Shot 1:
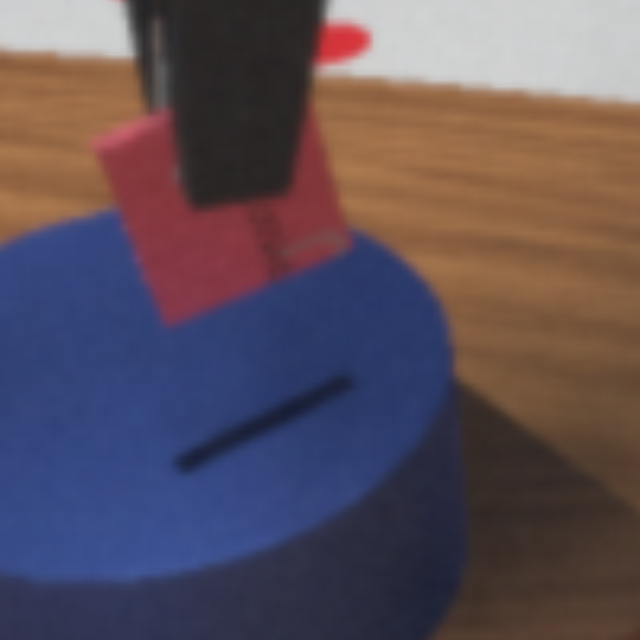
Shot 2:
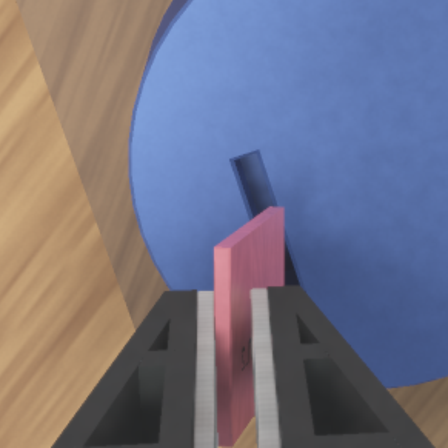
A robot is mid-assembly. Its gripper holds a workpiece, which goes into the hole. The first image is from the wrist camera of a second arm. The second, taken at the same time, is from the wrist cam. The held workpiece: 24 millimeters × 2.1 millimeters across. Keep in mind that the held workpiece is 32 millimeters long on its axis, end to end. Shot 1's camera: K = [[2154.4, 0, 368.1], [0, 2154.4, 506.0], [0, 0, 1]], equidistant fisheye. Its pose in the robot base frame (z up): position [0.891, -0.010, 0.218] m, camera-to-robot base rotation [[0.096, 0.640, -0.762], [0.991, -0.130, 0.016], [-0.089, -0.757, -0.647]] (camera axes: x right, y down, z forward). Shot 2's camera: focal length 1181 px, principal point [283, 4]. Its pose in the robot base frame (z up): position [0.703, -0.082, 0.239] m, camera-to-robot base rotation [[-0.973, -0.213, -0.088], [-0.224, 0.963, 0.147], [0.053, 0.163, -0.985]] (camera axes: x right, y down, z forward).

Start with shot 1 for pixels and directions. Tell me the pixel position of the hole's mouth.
[264, 418]
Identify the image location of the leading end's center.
[257, 282]
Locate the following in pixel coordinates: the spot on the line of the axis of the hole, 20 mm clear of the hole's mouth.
[244, 286]
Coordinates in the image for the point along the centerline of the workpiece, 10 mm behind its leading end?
[239, 229]
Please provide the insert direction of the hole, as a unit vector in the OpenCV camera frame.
[0.09, 0.76, 0.65]
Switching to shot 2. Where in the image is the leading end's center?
[277, 288]
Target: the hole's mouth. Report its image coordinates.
[269, 229]
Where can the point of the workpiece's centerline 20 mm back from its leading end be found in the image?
[245, 322]
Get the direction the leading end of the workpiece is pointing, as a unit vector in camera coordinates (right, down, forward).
[0.20, 0.01, 0.98]
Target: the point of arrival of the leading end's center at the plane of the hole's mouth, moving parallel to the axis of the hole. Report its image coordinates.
[271, 240]
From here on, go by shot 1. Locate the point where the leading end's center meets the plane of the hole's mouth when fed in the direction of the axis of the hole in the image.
[276, 413]
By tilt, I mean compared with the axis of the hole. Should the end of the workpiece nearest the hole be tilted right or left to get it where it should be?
left
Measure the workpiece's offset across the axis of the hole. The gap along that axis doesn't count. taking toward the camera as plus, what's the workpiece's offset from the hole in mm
-0.7 mm
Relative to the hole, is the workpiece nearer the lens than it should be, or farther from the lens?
Farther
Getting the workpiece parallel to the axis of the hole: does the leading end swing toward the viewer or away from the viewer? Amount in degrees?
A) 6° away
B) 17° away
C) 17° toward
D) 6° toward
C
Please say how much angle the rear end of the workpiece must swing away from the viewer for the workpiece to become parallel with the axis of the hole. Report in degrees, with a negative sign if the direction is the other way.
17
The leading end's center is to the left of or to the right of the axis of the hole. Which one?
Right
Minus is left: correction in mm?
-1.6 mm
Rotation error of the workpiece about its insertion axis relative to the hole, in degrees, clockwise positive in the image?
+16
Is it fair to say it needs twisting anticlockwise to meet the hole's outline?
Yes
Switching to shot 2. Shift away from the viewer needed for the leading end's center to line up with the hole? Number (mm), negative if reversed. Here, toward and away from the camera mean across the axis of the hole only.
-1.8
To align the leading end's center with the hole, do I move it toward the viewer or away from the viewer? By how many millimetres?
1.8 mm toward
